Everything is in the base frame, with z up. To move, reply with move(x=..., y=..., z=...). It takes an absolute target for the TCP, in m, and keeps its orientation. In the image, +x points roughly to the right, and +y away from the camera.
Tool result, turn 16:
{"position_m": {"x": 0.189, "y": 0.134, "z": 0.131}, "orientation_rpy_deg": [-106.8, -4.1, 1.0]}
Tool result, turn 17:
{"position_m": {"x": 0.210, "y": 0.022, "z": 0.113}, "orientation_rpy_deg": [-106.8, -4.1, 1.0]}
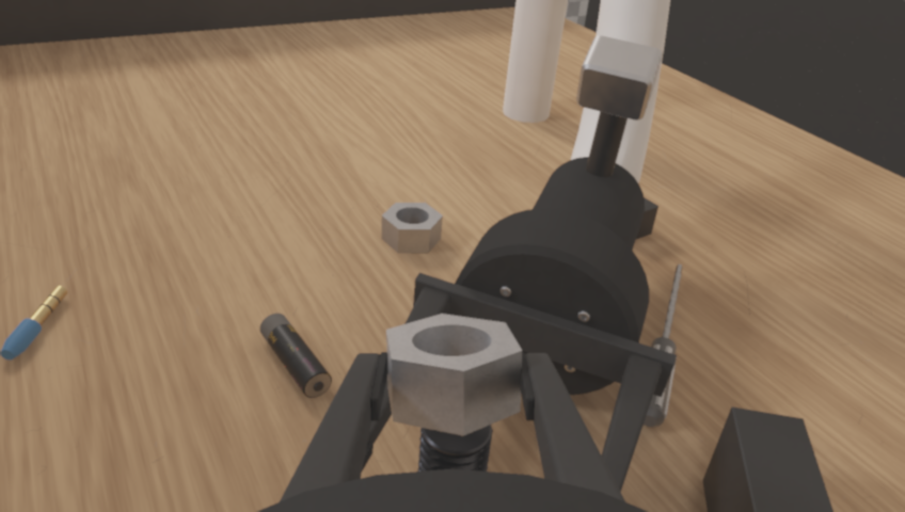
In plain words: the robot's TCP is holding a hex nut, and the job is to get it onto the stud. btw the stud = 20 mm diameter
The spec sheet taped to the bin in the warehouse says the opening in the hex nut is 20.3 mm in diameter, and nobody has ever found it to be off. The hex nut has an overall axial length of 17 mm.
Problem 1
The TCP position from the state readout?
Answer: {"x": 0.210, "y": 0.022, "z": 0.113}
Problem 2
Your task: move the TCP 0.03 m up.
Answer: move(x=0.210, y=0.022, z=0.143)
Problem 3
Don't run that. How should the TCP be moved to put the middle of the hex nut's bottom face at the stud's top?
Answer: move(x=0.212, y=0.024, z=0.101)
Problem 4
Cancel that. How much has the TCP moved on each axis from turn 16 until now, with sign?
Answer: {"x": 0.021, "y": -0.112, "z": -0.018}
